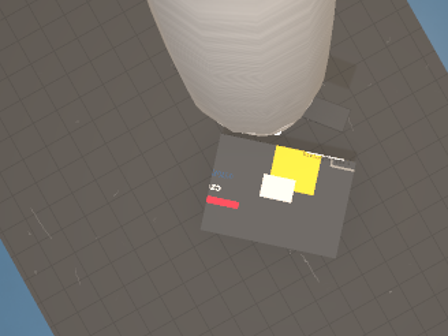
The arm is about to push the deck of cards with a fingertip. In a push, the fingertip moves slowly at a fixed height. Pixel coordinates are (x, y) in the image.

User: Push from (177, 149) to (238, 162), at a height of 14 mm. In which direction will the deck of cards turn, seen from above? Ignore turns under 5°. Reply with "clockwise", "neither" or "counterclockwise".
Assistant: clockwise
